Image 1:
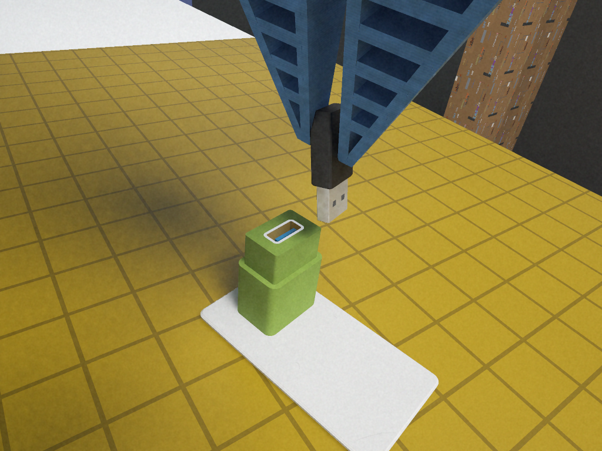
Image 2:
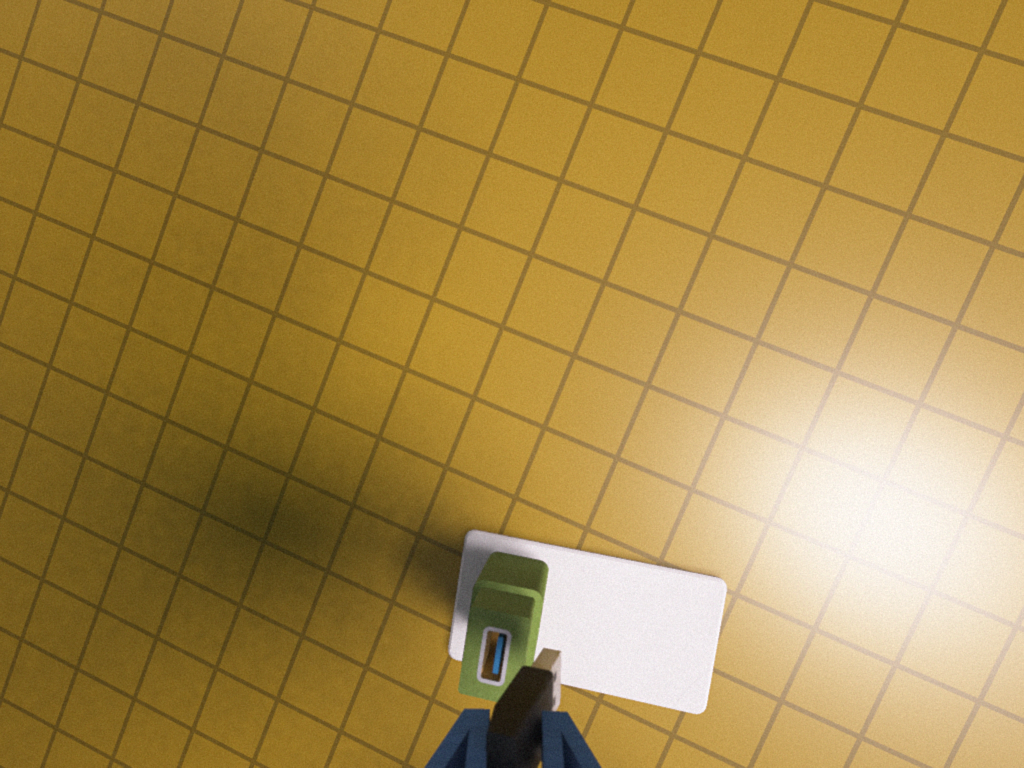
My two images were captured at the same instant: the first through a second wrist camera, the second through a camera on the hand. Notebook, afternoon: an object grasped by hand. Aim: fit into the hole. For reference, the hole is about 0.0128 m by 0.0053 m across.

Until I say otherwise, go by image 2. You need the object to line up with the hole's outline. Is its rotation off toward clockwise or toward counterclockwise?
It's off toward counterclockwise.

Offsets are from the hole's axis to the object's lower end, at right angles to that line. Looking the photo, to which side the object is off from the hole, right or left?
Right

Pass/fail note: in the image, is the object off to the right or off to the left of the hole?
Off to the right

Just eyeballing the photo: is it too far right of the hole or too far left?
It's too far right.

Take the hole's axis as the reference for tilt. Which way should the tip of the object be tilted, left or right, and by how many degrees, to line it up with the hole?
Left, 12 degrees

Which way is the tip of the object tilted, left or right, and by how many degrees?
Right, 12 degrees

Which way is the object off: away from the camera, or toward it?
toward
